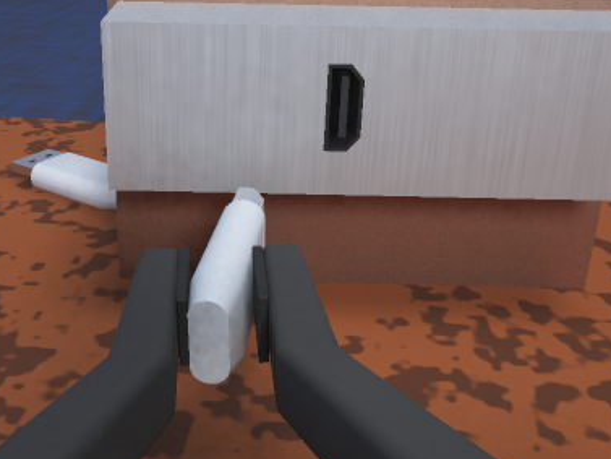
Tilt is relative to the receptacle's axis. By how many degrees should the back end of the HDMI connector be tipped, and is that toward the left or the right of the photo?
8°, toward the right.
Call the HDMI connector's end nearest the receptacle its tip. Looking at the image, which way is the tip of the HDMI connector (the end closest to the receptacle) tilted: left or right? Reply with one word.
right
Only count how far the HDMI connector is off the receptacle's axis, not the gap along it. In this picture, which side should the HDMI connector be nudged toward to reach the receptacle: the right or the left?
It should be nudged toward the right.
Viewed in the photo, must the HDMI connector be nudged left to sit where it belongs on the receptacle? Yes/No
No
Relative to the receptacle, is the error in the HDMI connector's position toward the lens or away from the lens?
Away from the lens
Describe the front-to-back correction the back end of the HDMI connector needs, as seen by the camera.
Leaning away from the camera
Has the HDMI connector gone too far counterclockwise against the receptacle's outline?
Yes
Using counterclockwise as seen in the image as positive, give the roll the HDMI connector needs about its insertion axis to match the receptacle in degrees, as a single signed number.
-2
